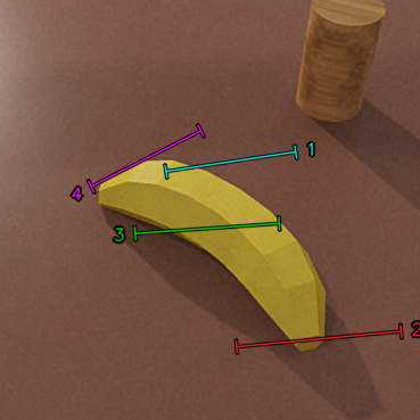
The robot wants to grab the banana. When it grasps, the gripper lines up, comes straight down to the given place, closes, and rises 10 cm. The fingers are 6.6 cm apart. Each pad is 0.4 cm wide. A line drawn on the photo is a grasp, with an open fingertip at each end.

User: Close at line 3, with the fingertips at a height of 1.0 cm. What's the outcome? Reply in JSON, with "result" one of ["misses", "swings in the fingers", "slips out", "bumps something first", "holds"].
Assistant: {"result": "holds"}
